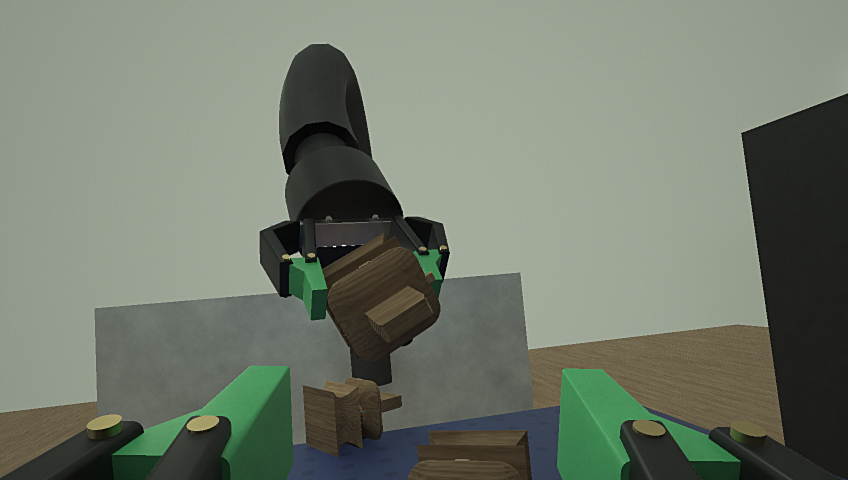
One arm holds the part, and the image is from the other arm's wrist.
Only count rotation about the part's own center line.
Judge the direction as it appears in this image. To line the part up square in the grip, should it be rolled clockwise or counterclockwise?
clockwise

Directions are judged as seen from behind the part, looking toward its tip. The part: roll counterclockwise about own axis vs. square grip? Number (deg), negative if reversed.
-27
